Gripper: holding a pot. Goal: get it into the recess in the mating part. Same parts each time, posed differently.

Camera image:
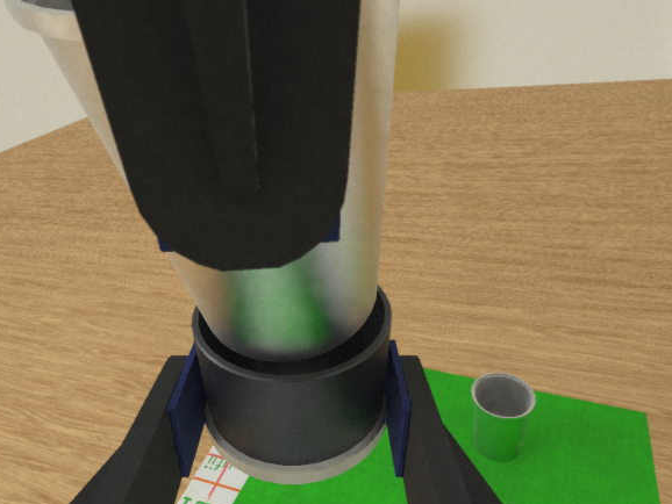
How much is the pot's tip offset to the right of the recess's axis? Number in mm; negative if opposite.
0
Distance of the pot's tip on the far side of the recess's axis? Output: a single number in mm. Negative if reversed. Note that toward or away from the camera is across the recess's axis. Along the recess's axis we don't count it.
0
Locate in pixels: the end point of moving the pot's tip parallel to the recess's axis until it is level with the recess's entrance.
(290, 307)

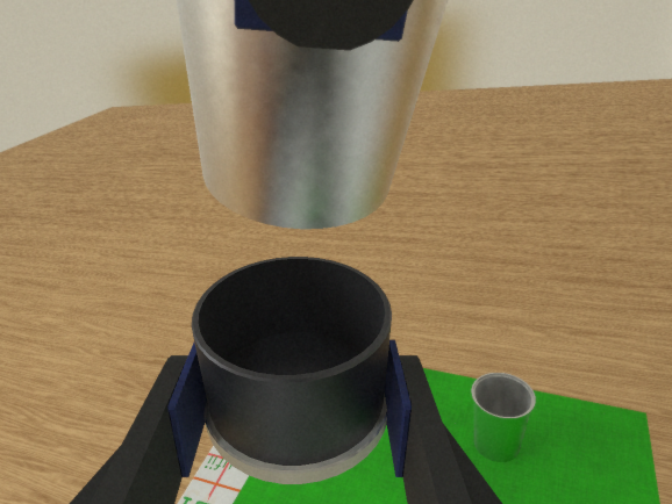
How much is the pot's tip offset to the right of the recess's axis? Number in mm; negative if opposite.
2
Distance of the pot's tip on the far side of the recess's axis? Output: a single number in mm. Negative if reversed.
8
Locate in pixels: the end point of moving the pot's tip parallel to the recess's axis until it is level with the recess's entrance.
(302, 285)

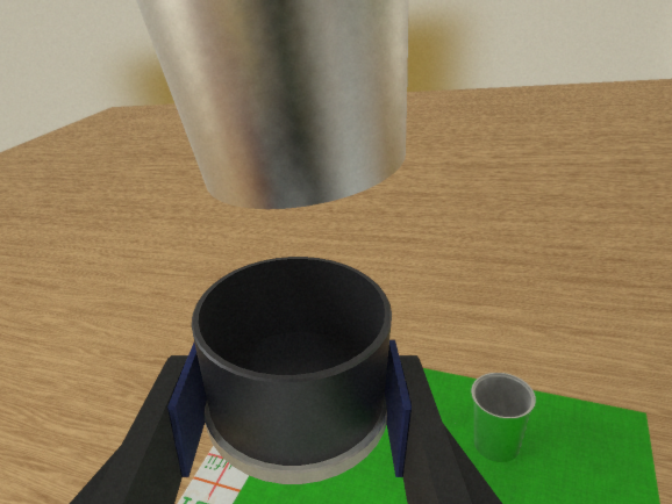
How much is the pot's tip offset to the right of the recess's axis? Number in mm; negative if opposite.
4
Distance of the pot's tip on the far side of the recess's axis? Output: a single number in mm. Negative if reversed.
3
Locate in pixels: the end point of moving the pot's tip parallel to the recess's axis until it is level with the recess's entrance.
(308, 299)

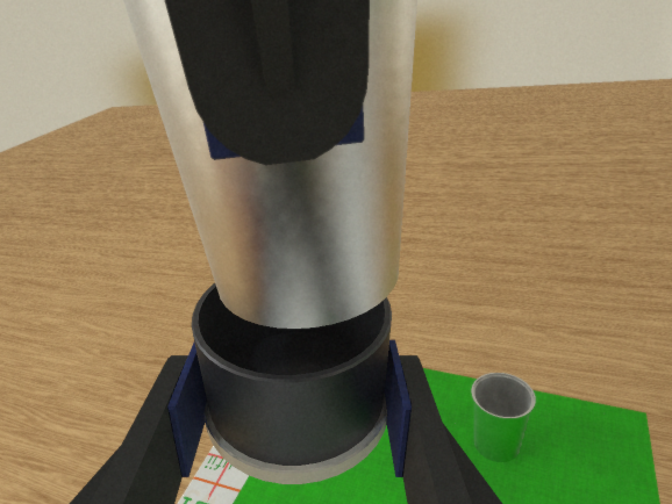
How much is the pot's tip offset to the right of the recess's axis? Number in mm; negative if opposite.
3
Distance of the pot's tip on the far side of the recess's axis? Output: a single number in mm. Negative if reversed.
-1
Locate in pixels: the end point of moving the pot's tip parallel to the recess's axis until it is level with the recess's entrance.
(309, 309)

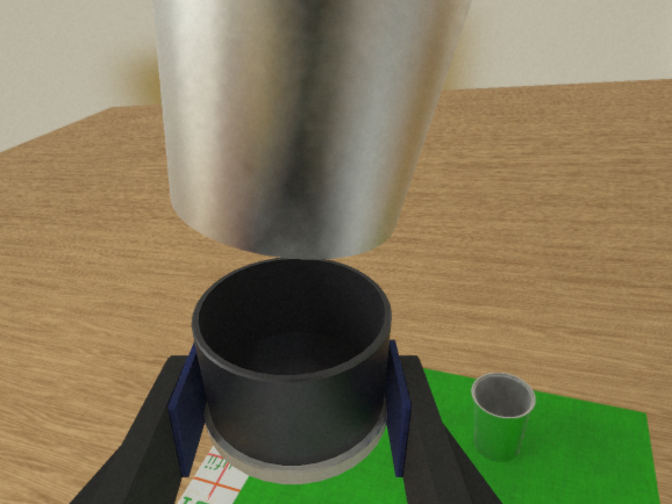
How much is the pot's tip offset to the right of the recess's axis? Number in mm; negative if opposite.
0
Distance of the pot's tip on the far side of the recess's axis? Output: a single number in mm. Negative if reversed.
-9
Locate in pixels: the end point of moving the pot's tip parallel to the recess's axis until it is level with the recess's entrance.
(294, 335)

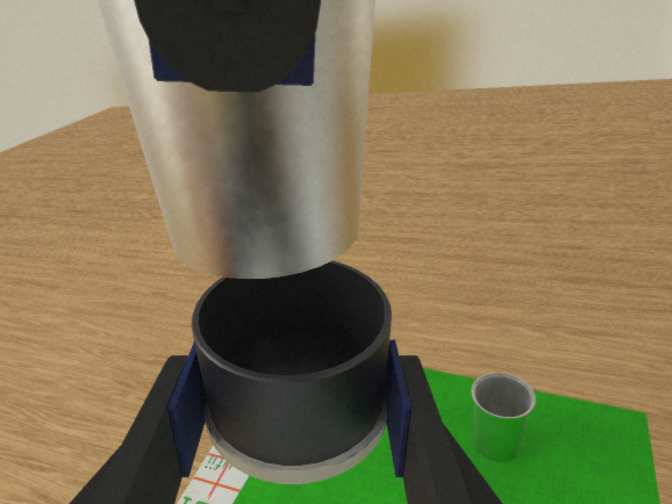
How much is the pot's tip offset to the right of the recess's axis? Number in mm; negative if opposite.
-4
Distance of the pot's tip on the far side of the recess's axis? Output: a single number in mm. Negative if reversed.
3
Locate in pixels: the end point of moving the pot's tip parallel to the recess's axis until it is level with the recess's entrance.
(272, 300)

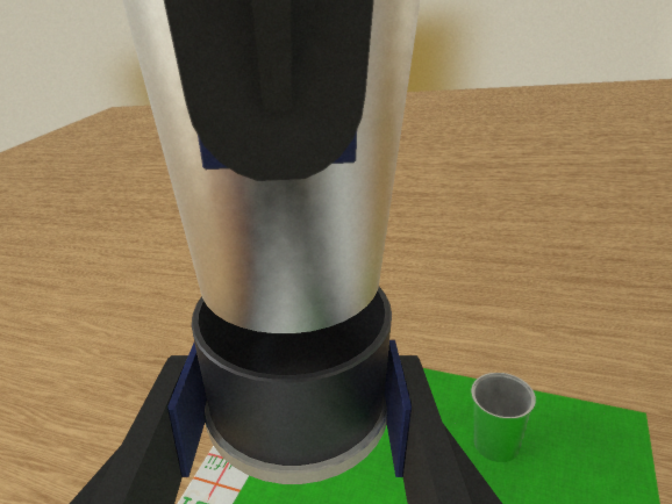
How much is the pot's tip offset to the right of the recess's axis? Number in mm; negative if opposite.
0
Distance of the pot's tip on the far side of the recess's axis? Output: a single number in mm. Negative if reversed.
0
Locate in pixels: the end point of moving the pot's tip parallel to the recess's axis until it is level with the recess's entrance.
(292, 307)

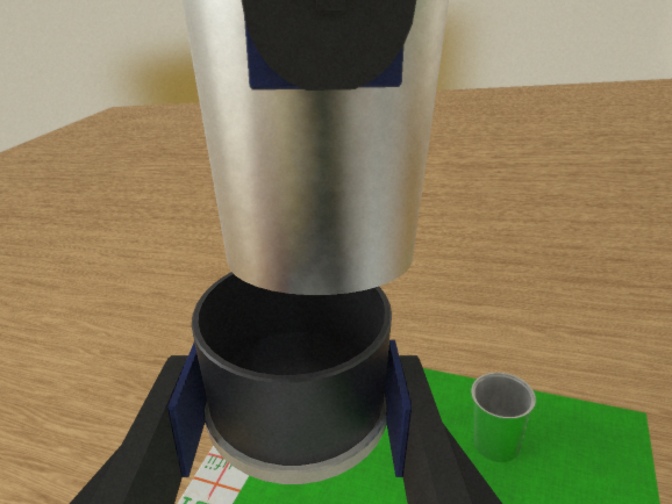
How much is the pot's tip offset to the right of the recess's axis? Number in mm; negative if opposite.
6
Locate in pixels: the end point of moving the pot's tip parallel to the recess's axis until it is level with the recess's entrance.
(320, 306)
